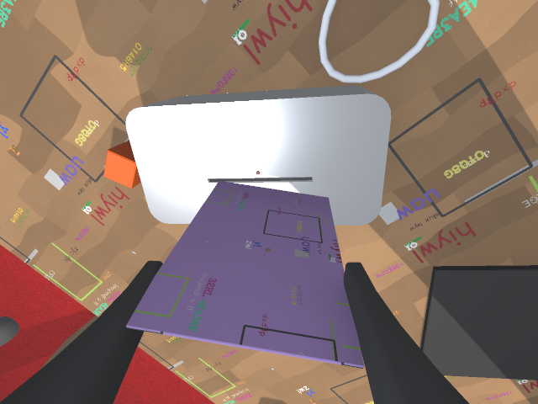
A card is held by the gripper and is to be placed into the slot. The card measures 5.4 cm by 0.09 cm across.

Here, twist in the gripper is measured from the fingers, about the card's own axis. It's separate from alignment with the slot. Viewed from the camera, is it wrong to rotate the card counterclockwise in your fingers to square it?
No

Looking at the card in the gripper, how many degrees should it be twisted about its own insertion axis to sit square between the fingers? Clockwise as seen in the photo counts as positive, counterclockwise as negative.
-8°

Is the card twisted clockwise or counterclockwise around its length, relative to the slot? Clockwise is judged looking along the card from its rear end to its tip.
Clockwise

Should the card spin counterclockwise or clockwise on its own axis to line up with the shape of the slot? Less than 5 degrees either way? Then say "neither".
Counterclockwise

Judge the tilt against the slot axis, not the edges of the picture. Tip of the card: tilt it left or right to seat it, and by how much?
Right by 2°

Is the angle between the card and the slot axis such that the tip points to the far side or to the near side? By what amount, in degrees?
1 degree to the far side

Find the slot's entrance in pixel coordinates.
(258, 180)

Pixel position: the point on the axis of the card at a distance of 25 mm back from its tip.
(268, 214)

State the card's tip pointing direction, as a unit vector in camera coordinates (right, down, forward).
[0.10, -0.44, 0.89]

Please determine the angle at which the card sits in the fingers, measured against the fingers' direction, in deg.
5

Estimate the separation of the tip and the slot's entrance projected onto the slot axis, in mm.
9.9

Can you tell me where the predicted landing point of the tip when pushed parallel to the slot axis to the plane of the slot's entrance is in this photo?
(275, 182)
